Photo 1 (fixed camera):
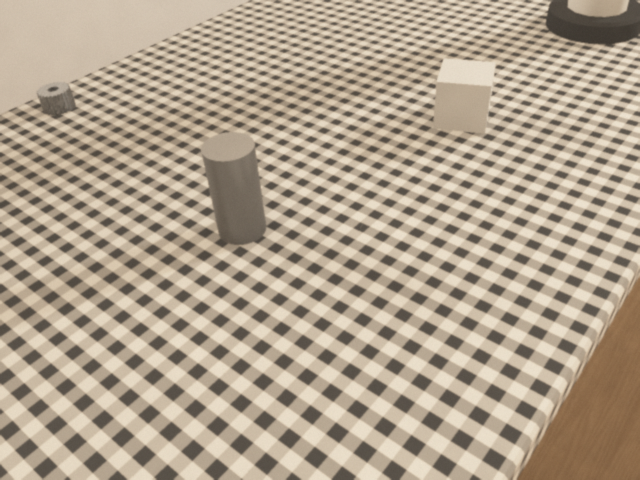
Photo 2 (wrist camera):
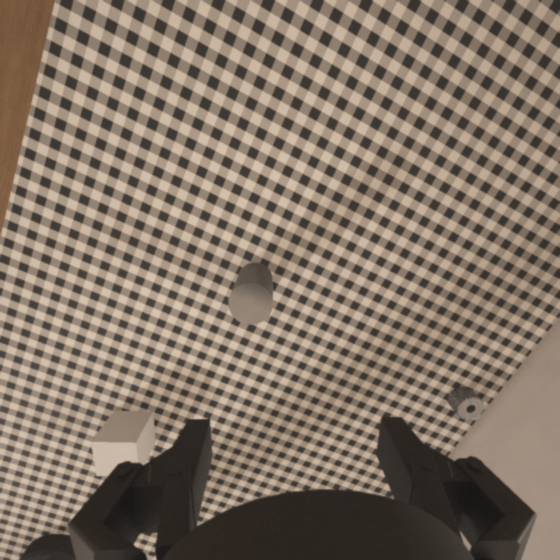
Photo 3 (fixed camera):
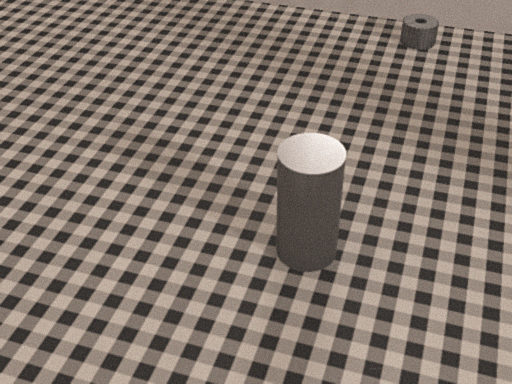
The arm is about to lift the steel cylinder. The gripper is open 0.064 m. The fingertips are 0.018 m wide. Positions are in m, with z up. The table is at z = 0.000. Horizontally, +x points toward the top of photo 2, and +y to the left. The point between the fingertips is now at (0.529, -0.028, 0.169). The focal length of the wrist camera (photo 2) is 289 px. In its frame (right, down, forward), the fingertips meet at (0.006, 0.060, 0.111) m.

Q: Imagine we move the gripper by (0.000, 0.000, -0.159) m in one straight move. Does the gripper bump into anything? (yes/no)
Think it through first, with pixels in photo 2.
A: Path of the gripper's tip: (295, 437) to (281, 297)
Height above the table: 0.169 m to 0.010 m
After 0.106 m, a finger hits the steel cylinder at (239, 311).
Answer: yes
